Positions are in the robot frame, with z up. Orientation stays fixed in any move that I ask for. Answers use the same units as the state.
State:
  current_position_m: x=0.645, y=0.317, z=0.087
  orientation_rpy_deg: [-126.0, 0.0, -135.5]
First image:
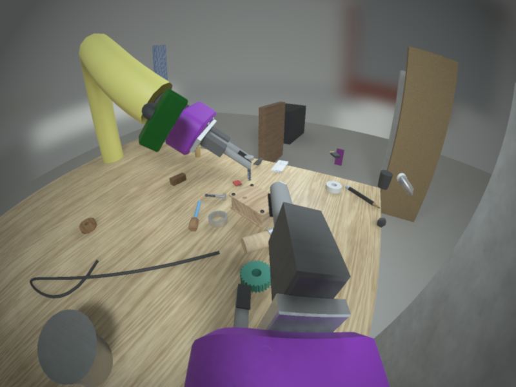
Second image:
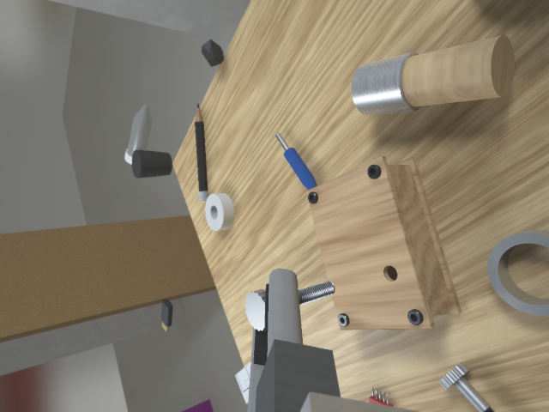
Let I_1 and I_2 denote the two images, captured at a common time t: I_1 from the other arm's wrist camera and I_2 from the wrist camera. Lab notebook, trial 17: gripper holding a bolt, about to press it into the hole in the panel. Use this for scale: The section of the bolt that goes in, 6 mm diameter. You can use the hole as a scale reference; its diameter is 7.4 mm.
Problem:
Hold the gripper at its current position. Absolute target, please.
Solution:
x=0.645, y=0.317, z=0.087
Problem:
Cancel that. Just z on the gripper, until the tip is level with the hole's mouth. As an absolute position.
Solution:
x=0.645, y=0.317, z=0.058
